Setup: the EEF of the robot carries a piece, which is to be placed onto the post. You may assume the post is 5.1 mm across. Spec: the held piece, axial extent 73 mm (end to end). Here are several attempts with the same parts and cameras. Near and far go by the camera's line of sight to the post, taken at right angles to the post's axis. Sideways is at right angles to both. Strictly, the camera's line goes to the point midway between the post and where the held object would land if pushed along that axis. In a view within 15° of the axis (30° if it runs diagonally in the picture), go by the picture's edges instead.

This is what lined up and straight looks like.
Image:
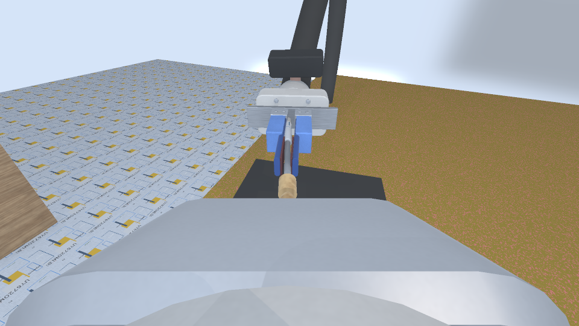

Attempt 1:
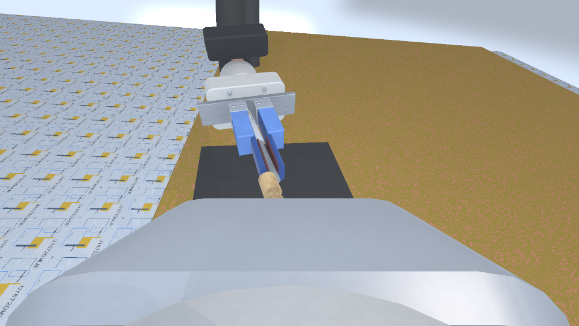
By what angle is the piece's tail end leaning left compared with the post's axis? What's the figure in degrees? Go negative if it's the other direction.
1
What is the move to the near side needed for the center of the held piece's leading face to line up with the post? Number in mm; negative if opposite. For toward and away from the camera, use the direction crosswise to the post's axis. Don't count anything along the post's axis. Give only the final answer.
-9.5
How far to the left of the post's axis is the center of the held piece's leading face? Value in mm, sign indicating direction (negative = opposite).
6.0
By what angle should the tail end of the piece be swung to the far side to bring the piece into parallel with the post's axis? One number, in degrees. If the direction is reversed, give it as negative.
5
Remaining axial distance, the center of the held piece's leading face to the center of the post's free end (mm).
2.0 mm

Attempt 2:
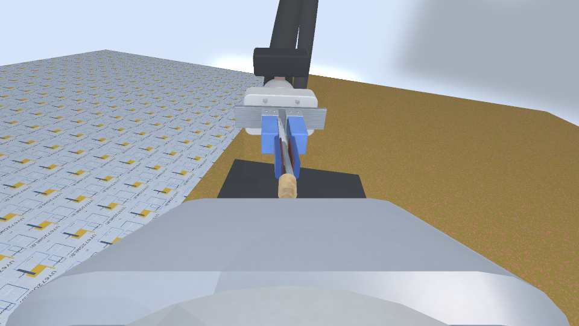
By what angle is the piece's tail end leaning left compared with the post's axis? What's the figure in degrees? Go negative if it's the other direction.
7
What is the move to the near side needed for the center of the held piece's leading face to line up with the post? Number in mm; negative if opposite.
-0.6
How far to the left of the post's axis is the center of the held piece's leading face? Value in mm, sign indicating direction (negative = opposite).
2.8
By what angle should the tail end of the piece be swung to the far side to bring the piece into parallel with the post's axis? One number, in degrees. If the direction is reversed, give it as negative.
2
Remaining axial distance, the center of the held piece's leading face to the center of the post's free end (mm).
5.3 mm

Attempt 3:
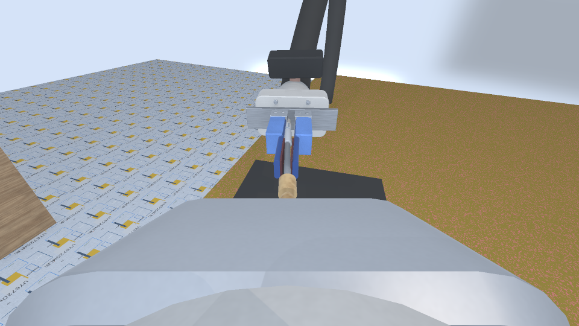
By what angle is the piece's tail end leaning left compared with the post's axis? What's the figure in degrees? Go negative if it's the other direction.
0
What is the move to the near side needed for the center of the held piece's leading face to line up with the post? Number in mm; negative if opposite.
-0.1
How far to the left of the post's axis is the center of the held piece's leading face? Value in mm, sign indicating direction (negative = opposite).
0.0
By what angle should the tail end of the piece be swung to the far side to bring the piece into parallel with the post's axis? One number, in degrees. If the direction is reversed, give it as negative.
0
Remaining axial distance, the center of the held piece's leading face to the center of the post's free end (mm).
5.7 mm

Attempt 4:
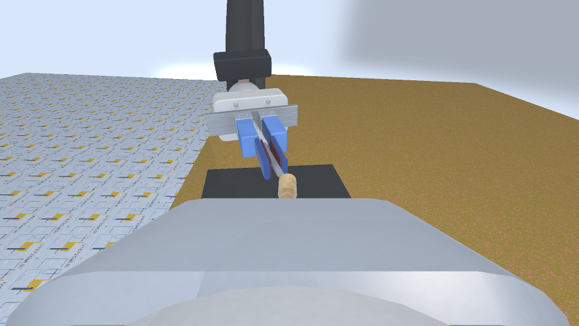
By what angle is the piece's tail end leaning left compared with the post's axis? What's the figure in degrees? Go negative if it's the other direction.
18
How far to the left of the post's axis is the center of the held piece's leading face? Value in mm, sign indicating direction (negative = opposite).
-2.2
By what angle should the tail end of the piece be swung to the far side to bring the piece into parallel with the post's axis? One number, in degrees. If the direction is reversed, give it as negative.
8
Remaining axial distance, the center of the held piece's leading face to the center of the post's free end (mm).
8.8 mm

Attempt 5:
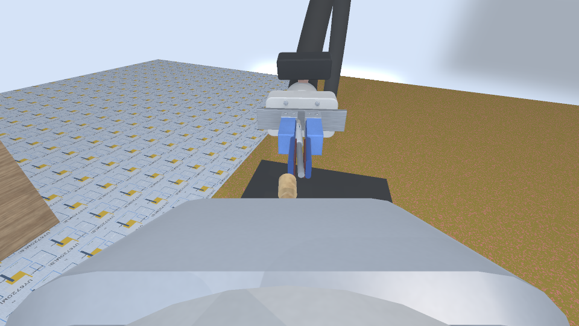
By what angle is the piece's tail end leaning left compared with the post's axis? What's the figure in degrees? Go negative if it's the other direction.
0
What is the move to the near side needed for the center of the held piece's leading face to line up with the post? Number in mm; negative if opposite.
-3.5
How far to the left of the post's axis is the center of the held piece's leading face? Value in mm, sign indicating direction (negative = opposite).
10.1
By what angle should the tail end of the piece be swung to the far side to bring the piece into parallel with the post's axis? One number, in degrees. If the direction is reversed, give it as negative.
0
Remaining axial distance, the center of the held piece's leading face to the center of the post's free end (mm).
10.2 mm
